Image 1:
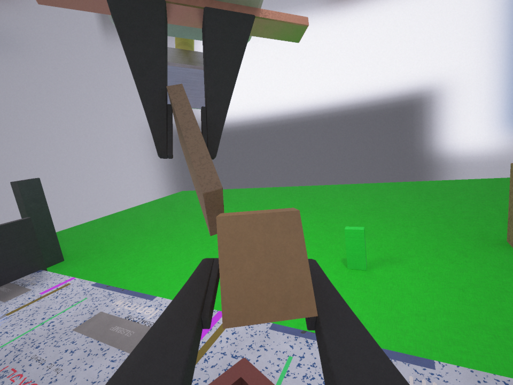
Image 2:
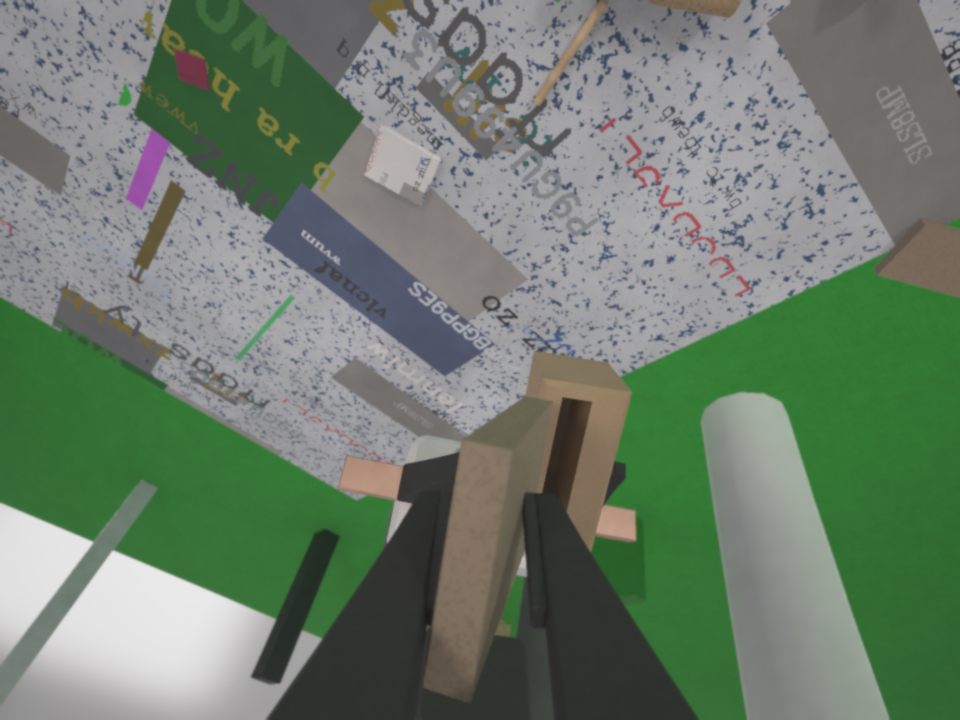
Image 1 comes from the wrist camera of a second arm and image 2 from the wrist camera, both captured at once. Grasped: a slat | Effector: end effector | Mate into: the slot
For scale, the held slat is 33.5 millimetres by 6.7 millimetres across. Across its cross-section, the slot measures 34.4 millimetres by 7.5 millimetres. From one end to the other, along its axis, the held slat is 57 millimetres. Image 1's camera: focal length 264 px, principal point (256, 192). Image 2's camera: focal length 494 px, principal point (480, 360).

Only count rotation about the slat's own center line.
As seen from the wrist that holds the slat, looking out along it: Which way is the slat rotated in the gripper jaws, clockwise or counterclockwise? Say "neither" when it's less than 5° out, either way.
Clockwise
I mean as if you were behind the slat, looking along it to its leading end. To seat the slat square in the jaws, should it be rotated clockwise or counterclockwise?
Counterclockwise
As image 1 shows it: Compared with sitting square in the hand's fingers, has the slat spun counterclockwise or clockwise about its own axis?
Counterclockwise
